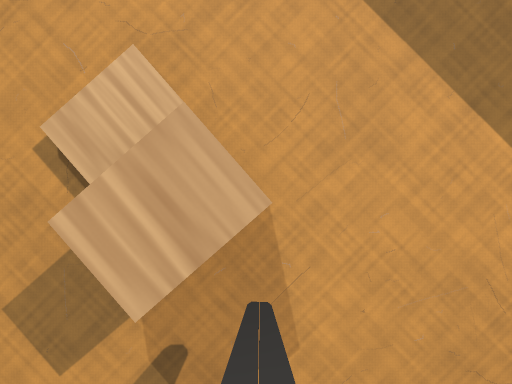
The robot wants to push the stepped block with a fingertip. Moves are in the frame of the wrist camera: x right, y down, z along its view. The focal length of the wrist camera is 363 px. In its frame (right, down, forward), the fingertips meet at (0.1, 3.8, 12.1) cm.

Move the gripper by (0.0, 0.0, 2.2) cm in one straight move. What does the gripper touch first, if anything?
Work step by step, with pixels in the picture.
Path of the gripper's tip: (259, 306) to (259, 288)
Height above the table: 4.0 cm to 1.9 cm
Nothing is in the way.
Answer: Nothing
